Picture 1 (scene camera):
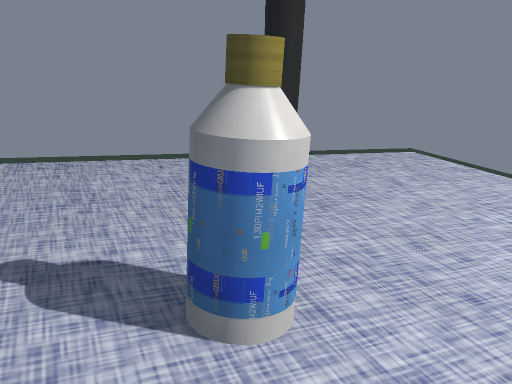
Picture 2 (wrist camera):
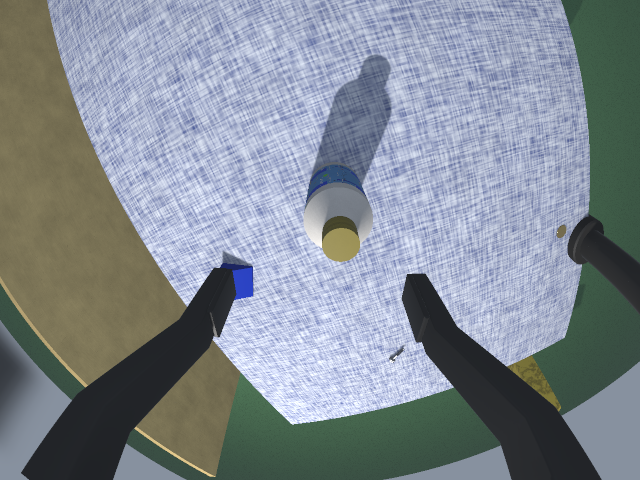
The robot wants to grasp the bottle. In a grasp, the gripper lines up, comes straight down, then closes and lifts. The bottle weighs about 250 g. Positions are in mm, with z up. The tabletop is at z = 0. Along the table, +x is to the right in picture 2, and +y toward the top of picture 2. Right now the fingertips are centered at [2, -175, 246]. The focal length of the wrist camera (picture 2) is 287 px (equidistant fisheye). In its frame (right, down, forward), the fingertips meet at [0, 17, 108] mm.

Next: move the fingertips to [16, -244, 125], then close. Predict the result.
The fingers miss it, and close on air.

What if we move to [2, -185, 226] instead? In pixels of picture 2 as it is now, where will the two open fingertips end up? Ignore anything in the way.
[249, 274] and [390, 278]

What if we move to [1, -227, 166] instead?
[274, 277] and [366, 279]
